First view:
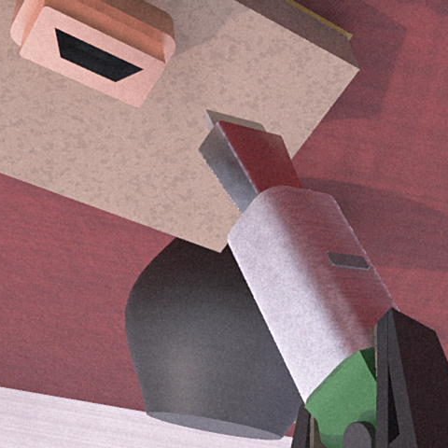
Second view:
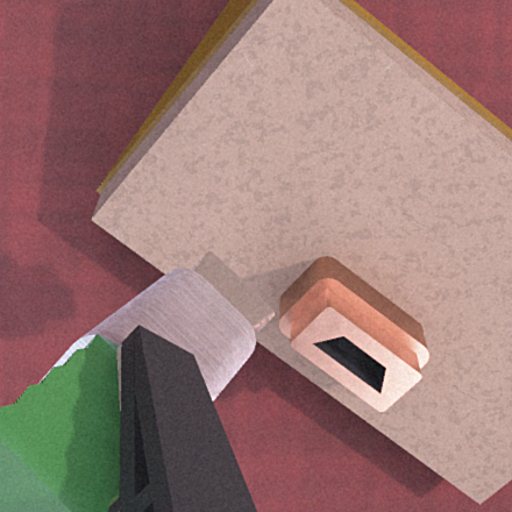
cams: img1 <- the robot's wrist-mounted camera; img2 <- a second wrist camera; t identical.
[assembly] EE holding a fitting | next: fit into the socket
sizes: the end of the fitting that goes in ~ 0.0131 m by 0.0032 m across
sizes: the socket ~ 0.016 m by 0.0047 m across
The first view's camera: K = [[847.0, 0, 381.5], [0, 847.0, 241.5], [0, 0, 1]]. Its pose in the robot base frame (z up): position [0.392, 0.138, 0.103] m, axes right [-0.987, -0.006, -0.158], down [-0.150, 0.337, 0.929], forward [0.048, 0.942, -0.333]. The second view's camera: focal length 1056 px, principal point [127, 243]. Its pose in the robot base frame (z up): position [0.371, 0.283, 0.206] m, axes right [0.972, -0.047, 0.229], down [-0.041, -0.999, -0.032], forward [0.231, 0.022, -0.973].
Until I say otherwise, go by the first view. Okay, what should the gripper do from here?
Tilt the fitting's tail end 15 degrees left and 10 degrees towards the camera, pivoting on its leading end. Shift the fitting 22.6 mm left and 12.2 mm towards the camera. Then slide it straight in.
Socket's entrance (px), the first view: [94, 59]
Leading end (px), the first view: [229, 122]
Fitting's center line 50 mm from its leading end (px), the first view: [344, 337]
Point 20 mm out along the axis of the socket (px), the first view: [91, 125]
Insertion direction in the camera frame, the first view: [-0.22, -0.66, 0.72]
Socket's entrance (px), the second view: [355, 360]
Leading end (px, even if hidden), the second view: [237, 287]
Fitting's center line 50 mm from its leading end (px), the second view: [130, 390]
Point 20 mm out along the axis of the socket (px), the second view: [363, 428]
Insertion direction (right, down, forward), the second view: [0.13, -0.44, 0.89]
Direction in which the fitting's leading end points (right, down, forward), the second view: [0.37, -0.23, 0.90]
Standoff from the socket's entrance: 2.4 mm
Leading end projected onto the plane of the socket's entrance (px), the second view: [238, 281]
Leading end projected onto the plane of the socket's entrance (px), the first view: [228, 115]
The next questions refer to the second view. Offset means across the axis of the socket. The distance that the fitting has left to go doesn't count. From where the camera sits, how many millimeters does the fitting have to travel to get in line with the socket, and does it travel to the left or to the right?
19.9 mm, to the right
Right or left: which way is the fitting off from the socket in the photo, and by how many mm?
Left, 19.9 mm
